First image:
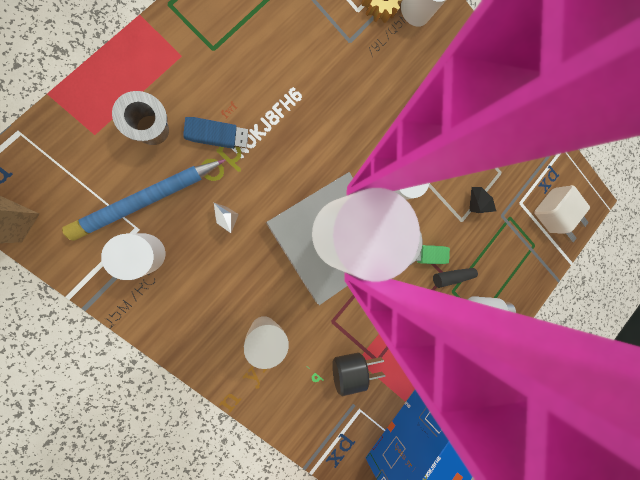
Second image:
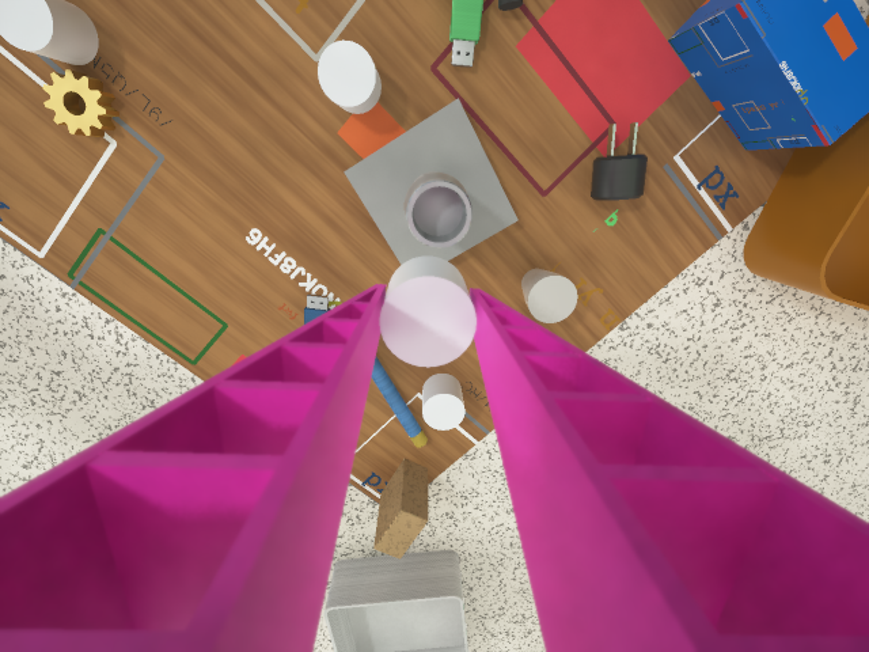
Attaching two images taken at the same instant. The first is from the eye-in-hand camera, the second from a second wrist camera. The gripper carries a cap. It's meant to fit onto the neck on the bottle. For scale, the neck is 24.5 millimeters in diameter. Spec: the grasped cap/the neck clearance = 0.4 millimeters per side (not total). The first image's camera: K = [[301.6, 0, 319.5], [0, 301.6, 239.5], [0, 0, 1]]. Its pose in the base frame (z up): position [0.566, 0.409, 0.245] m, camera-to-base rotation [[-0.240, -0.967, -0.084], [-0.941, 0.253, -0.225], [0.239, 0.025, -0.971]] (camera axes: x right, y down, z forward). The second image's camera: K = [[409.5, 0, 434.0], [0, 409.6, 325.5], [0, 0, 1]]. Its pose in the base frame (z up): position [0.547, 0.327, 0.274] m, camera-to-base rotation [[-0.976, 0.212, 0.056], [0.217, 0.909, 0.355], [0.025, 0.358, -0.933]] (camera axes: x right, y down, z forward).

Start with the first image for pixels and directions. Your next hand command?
Shift the cap 3 mm down in the image and 28 mm away from the camera. Then guide it straight on.
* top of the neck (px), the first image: (399, 242)
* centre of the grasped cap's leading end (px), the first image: (346, 234)
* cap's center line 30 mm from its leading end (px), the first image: (377, 234)
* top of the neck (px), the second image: (439, 215)
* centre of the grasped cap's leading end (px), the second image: (427, 295)
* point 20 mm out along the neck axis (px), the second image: (441, 221)
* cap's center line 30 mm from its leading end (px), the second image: (428, 323)
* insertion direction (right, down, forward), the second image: [-0.02, -0.36, 0.93]
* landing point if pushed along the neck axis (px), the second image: (427, 289)
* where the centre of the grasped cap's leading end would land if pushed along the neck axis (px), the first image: (341, 234)
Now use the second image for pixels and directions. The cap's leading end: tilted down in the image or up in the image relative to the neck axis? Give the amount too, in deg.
0°
